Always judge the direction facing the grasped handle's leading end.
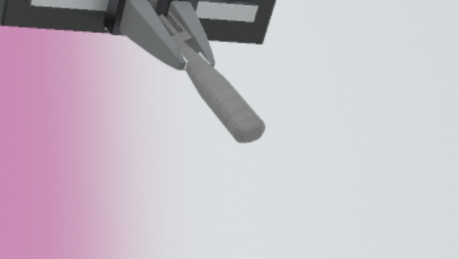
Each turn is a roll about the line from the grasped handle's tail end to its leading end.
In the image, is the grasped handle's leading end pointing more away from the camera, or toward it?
toward
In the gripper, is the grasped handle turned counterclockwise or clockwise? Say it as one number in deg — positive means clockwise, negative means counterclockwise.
-29.4
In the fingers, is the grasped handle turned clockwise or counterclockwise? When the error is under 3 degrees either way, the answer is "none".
counterclockwise
